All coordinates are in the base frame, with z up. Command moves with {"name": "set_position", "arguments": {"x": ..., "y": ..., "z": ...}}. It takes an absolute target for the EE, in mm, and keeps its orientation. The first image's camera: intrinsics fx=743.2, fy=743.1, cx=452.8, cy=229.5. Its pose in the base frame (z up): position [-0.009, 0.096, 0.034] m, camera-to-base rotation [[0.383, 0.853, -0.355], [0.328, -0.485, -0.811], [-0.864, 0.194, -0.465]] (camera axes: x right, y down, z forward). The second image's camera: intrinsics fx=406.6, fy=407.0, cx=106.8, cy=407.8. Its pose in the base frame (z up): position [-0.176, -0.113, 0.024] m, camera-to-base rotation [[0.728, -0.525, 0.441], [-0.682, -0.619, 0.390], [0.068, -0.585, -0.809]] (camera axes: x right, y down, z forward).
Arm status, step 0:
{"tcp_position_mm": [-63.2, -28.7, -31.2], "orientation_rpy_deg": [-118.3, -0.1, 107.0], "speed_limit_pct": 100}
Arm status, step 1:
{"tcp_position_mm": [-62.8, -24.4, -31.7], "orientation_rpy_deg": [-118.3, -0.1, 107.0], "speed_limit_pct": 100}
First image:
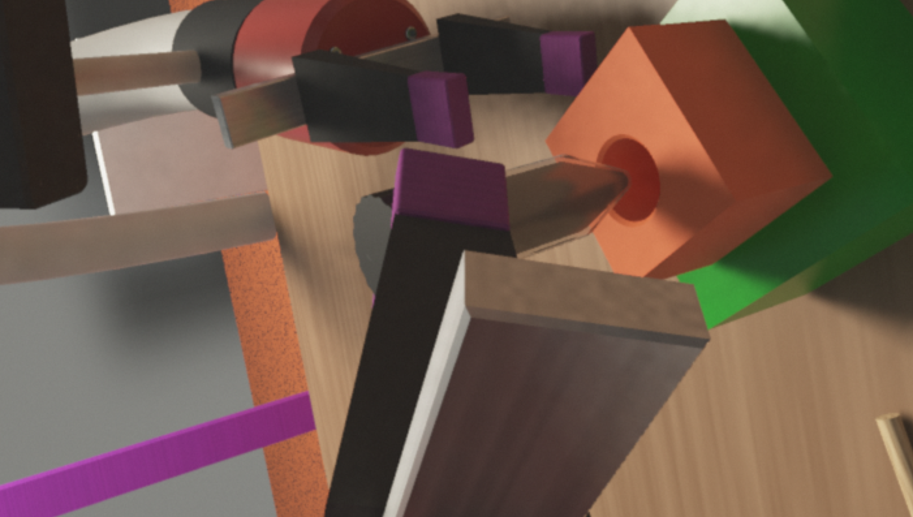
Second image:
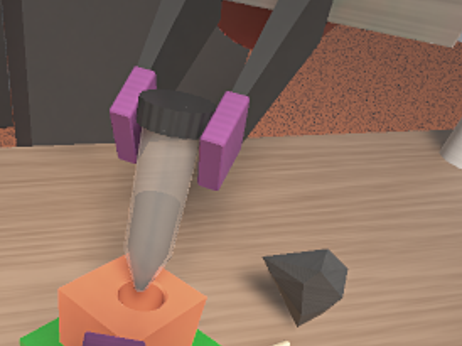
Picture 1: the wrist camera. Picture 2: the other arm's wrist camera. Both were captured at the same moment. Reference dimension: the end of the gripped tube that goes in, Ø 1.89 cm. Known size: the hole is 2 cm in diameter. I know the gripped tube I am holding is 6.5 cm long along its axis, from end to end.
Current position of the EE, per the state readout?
[-62.8, -24.4, -31.7]

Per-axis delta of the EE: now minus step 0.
[0.4, 4.3, -0.5]

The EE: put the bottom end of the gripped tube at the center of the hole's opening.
{"name": "set_position", "arguments": {"x": -62.9, "y": -25.7, "z": -33.2}}

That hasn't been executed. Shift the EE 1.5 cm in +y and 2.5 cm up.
{"name": "set_position", "arguments": {"x": -62.8, "y": -9.4, "z": -6.7}}
